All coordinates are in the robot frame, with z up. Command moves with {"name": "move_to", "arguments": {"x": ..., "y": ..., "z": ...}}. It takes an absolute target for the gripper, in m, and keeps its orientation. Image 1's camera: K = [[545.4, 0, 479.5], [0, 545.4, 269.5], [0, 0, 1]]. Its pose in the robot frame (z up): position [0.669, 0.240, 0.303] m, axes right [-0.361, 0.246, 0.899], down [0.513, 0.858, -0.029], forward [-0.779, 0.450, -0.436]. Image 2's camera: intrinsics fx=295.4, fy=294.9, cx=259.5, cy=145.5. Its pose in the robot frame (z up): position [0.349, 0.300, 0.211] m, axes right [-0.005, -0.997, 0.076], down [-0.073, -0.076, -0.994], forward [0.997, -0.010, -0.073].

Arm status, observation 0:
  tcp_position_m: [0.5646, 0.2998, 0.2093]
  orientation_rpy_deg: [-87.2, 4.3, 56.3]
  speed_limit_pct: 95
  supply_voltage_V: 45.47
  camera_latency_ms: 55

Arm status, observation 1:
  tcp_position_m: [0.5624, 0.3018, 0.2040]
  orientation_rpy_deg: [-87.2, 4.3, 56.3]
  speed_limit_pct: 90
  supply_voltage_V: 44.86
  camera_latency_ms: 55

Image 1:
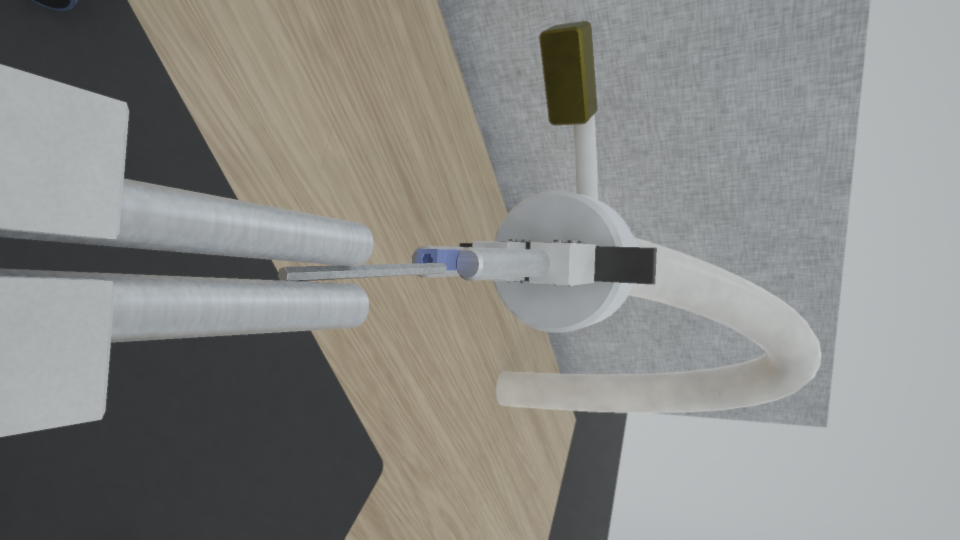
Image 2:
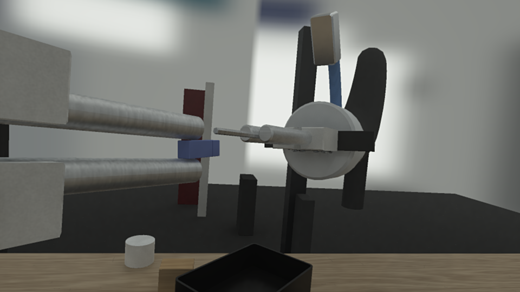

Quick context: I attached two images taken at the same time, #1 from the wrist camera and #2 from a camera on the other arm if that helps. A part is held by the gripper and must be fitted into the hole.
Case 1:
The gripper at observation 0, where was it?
[0.5646, 0.2998, 0.2093]
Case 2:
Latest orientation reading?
[-87.2, 4.3, 56.3]
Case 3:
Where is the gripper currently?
[0.5624, 0.3018, 0.2040]
